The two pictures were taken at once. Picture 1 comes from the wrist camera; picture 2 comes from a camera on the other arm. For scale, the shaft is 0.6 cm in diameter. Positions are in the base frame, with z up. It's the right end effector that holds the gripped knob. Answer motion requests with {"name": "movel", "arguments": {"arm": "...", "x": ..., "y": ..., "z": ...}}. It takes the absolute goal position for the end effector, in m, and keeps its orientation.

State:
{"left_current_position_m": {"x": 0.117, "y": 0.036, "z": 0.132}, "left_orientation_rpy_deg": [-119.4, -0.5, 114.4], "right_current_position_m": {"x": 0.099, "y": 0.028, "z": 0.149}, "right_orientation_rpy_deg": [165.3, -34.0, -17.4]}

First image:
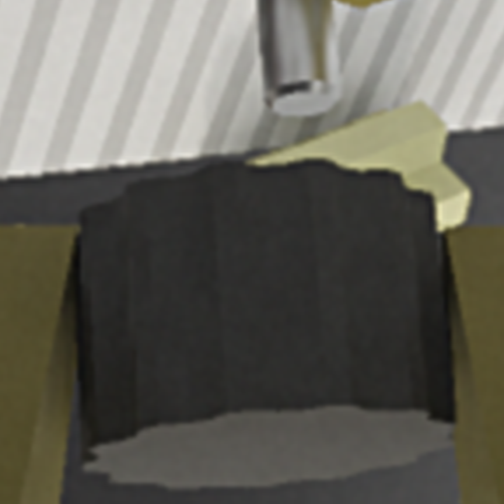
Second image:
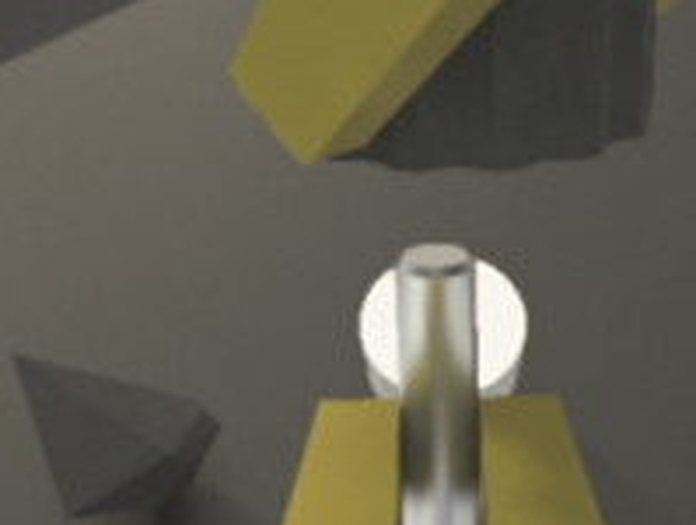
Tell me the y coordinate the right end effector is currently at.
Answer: 0.028
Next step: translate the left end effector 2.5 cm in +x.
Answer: {"name": "movel", "arguments": {"arm": "left", "x": 0.142, "y": 0.036, "z": 0.132}}
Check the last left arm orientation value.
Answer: [-119.4, -0.5, 114.4]
